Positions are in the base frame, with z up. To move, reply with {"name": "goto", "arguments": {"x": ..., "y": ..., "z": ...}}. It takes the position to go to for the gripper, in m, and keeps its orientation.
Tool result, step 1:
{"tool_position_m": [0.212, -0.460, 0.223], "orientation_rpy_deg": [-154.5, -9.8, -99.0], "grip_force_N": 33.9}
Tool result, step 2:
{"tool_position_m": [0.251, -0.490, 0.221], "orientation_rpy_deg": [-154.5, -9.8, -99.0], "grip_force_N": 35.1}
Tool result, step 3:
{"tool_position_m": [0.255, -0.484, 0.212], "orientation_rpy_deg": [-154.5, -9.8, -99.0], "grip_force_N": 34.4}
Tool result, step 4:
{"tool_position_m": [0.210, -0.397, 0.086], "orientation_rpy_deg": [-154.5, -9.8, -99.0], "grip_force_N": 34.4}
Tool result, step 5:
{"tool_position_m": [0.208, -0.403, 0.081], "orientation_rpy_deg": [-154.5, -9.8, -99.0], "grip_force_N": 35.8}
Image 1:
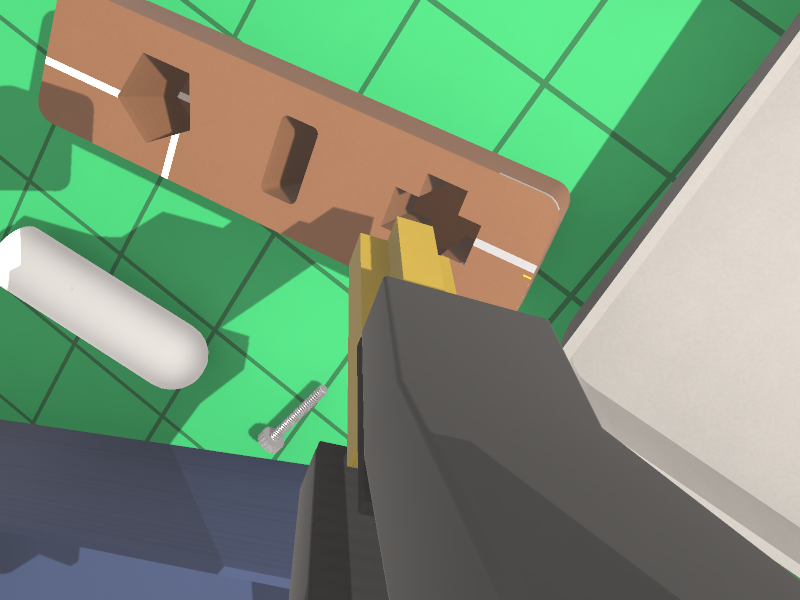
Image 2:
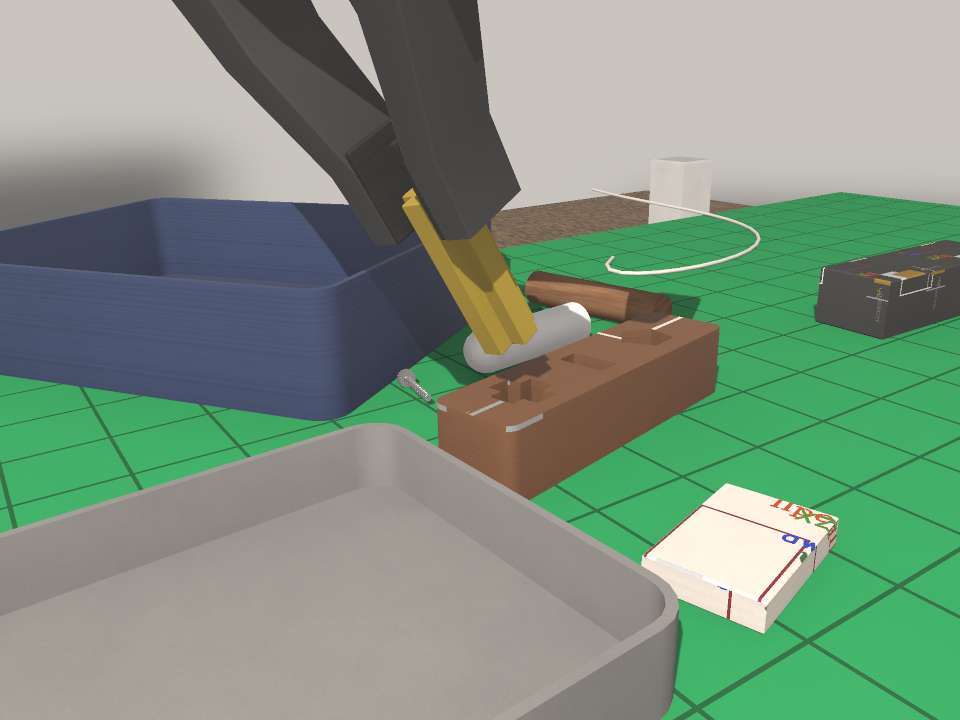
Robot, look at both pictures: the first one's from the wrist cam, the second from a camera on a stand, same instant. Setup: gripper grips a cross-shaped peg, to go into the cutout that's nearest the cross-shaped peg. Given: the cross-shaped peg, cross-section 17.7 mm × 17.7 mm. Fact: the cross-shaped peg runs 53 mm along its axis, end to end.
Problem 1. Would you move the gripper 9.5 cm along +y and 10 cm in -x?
{"name": "goto", "arguments": {"x": 0.108, "y": -0.308, "z": 0.081}}
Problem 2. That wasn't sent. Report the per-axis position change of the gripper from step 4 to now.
[-0.002, -0.006, -0.005]
